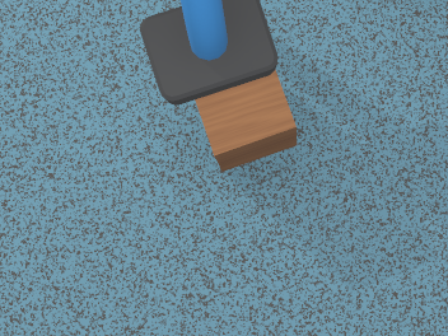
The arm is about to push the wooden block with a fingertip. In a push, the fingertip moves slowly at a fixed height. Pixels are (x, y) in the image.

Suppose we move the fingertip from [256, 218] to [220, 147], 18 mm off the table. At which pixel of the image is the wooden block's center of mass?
[245, 114]

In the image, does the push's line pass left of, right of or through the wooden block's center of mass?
Left of it

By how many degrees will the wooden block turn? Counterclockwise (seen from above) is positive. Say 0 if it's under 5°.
-19
